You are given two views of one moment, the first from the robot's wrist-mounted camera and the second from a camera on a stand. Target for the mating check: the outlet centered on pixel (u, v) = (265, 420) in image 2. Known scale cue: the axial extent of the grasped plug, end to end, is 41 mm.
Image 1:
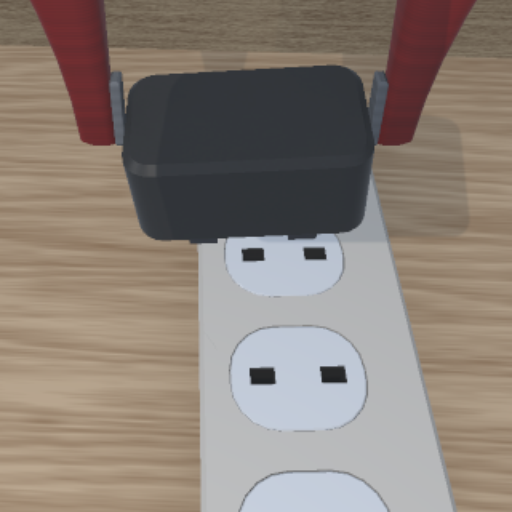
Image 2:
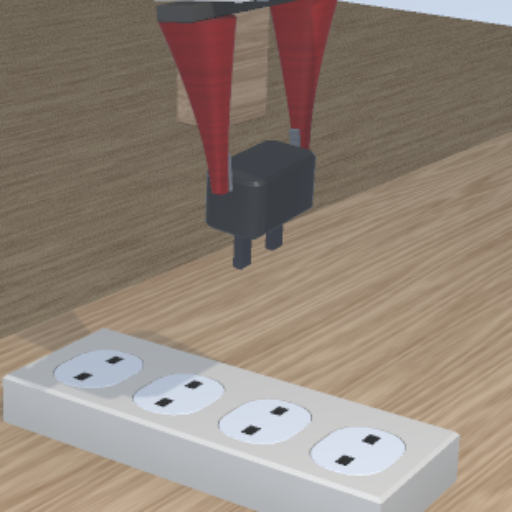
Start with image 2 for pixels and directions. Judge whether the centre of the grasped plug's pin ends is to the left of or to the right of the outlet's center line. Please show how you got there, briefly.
Bottom at (257, 257), outlet at (265, 420)
Gap along the axis ≈ 79.3 mm
Pushed straight in, it lands at (252, 439)
Its miss has a component of 12.6 px left
Scale that way ≈ 2.4 px/mm
Offset = 12.6 / 2.4 = 5.2 mm
Answer: Left

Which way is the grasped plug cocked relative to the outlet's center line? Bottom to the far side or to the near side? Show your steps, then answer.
If it were straight, the grasped plug would be seen about 70° from end-on
It's seen about 64° from end-on
Its top leans 70 - 64 = 6° to the near side, so its bottom points to the far side
Answer: Far side

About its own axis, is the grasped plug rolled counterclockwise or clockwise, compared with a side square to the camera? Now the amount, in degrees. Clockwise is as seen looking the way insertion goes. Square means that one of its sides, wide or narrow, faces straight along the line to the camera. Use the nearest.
Clockwise, 34°

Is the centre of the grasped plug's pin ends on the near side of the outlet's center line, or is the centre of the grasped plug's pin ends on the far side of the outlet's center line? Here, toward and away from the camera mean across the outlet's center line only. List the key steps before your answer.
Image 2: bottom at (257, 257), outlet at (265, 420)
Image 1: bottom at (252, 234), outlet at (298, 375)
Let g be the gap along the axis, d the offset away from image 2's camera, and s the offset to the right in image 2
s ≈ -5.2 mm
In image 2 it looks 63.2 mm out along the axis: 0.9 g + 0.44 d = 63.2
In image 1 it looks -15.7 mm across the axis (right is positive): 0.66 d + 0.75 s = -15.7
Solving: g = 79.0 mm, d = -17.9 mm
Answer: Near side

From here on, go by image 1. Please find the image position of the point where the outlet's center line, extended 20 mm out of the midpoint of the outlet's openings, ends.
(304, 343)

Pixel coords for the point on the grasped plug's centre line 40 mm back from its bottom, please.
(245, 117)

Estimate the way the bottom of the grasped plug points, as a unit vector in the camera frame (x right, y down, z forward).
[0.08, 0.66, 0.74]

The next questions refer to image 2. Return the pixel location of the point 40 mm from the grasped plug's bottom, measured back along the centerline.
(262, 163)

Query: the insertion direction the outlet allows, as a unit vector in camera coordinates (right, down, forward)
[-0.04, 0.97, 0.25]

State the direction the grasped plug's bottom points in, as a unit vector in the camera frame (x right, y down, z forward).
[-0.06, 0.94, 0.35]

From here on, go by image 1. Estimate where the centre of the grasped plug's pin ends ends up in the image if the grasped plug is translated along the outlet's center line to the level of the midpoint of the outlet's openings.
(241, 392)
